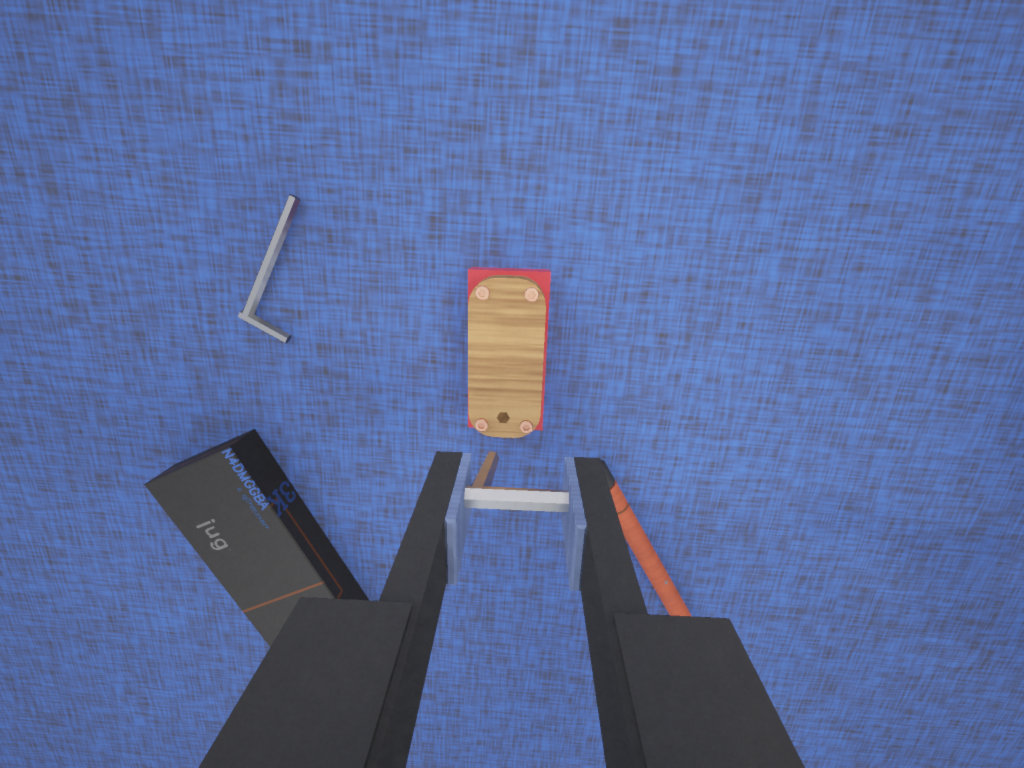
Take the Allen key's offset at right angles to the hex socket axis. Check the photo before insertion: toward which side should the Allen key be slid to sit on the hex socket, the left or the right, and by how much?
The right, 1.7 mm
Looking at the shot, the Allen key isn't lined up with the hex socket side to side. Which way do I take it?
Right
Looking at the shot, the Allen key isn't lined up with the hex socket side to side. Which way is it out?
Left
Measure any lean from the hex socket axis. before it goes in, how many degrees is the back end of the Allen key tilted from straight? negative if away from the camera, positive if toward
+19°
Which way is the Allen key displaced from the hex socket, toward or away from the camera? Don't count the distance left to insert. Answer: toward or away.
away
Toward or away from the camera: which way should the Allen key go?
Toward the camera
